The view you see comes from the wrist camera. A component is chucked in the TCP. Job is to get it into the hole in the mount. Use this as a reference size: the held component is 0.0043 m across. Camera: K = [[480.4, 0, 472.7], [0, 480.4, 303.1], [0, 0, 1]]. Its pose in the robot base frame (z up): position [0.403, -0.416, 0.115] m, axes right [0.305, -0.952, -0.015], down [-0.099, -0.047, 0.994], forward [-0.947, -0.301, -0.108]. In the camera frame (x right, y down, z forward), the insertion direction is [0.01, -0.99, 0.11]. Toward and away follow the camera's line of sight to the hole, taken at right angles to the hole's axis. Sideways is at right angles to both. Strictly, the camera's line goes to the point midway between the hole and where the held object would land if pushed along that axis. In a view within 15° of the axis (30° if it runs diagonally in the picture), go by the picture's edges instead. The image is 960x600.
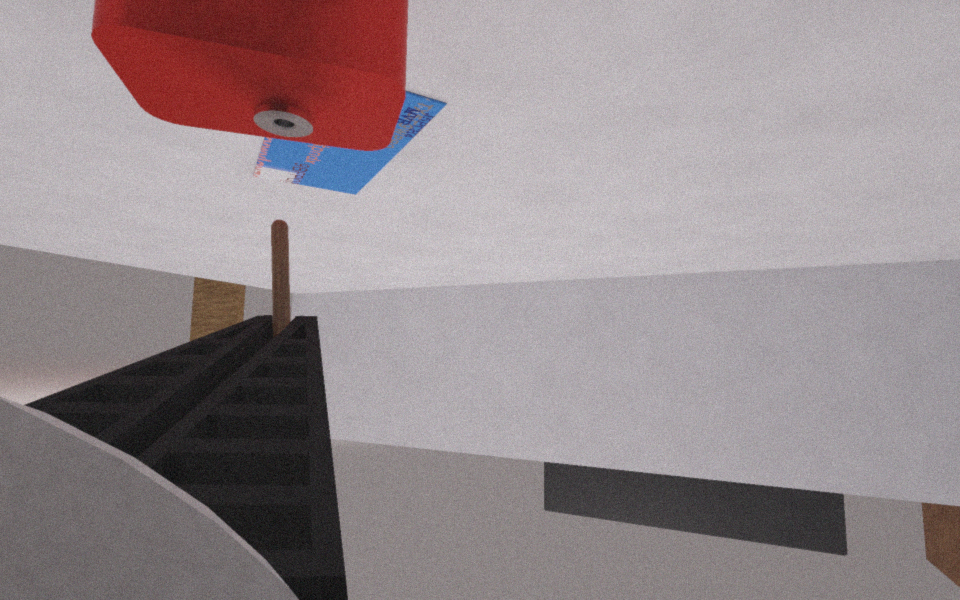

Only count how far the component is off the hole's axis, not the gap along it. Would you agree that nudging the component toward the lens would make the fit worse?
No
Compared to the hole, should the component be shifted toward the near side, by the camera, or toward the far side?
Toward the near side, 0.9 mm.
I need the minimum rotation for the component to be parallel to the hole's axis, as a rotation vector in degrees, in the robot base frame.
[-4, -1, 0]
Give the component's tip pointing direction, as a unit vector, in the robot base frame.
[-0.02, 0.07, -1.00]
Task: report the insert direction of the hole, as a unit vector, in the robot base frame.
[0.00, 0.00, -1.00]
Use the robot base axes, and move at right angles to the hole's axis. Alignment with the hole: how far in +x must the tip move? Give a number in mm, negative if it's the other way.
1.0
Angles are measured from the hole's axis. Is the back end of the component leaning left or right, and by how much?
Right, 4°
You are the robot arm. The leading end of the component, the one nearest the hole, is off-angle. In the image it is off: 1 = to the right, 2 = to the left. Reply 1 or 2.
2
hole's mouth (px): (284, 124)
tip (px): (279, 219)
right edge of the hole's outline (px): (294, 126)
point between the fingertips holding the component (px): (288, 324)
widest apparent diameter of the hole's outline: 21 px
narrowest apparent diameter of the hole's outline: 8 px
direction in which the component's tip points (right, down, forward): [-0.06, -0.99, 0.10]
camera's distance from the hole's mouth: 14.7 cm
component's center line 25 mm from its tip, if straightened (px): (273, 313)
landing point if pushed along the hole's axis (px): (285, 126)
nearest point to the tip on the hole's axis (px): (278, 218)
